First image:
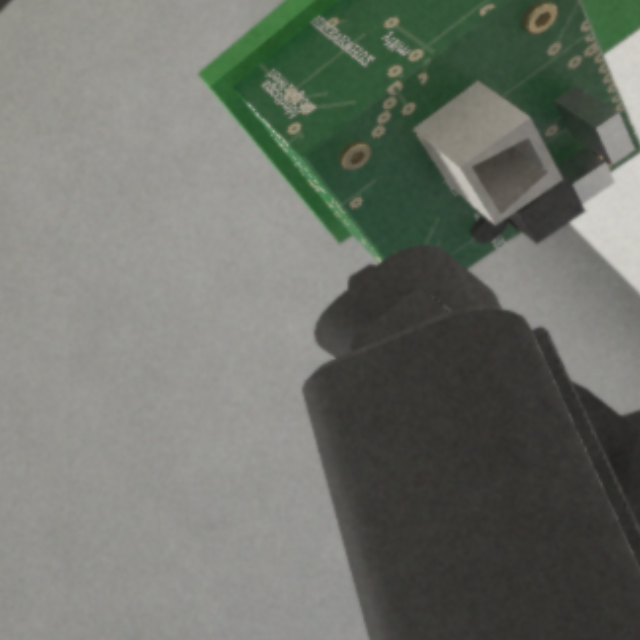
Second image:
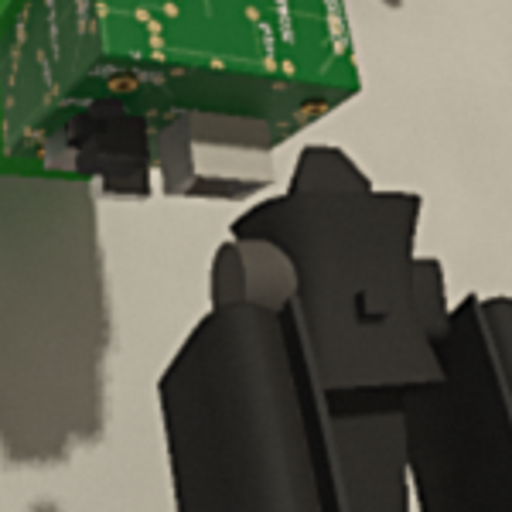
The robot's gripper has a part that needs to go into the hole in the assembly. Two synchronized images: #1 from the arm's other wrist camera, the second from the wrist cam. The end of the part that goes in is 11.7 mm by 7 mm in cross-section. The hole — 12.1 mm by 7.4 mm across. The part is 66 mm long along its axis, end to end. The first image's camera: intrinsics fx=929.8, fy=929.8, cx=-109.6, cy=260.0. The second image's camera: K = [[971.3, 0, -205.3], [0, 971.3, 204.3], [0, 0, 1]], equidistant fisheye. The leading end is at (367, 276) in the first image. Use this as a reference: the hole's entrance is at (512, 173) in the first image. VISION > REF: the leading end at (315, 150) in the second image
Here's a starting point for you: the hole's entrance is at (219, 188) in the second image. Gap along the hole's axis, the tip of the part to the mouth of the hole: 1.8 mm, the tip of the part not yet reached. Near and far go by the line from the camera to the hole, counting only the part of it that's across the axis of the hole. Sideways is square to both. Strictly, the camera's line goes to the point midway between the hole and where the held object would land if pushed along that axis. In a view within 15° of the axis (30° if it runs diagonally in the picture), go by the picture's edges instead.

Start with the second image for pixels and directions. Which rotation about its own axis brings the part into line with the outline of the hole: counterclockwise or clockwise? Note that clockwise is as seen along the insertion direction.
clockwise
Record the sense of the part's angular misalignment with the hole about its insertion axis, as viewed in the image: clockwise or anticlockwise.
anticlockwise
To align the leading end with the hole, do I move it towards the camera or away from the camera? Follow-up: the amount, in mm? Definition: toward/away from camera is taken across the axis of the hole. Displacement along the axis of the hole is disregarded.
away, 16 mm
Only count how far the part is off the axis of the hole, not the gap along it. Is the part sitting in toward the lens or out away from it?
in
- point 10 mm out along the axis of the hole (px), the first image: (567, 217)
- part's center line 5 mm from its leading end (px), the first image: (388, 299)
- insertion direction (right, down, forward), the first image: [-0.18, -0.61, 0.77]
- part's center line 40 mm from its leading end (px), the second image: (350, 455)
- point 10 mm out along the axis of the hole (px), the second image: (226, 252)
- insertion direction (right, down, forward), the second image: [0.02, -0.95, 0.31]
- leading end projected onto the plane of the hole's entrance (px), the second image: (313, 137)
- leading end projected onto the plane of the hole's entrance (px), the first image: (360, 268)
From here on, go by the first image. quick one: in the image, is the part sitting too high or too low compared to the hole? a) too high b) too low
b
